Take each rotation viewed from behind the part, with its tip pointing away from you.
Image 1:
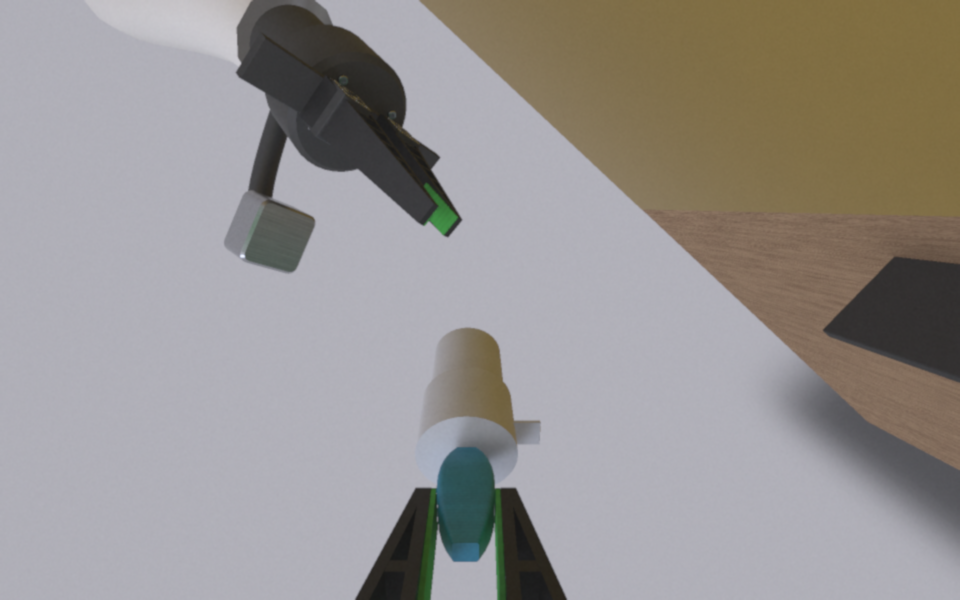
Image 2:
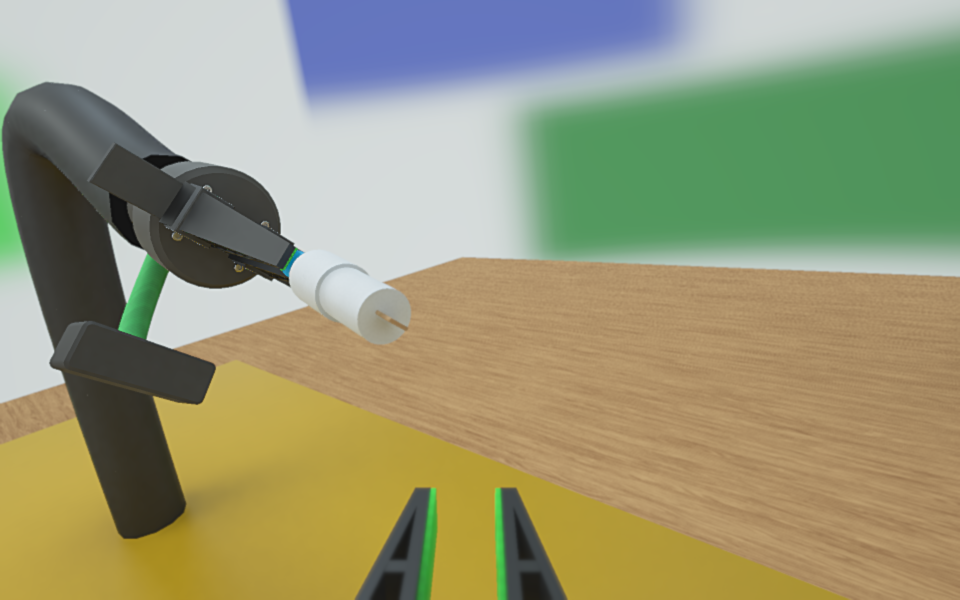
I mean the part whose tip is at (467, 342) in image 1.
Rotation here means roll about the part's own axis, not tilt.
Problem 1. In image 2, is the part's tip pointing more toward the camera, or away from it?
toward
